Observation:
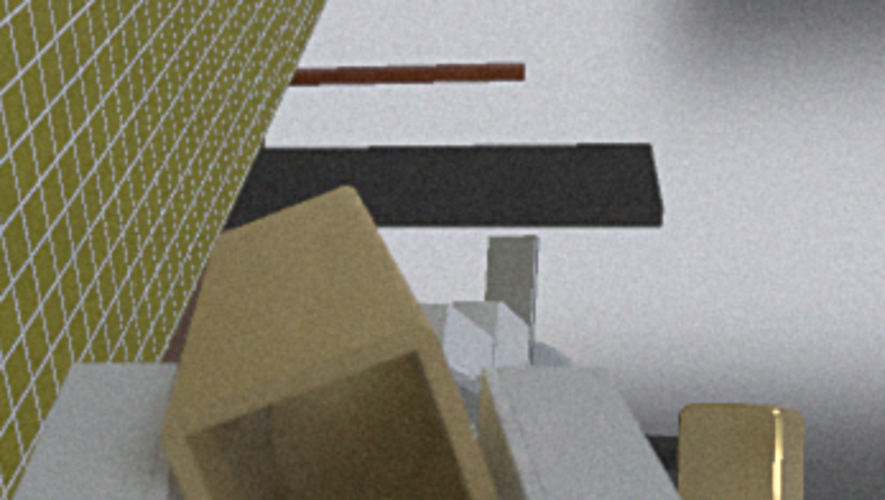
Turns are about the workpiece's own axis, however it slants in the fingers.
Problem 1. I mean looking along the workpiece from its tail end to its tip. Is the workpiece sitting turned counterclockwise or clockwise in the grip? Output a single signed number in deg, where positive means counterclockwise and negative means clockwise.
+21
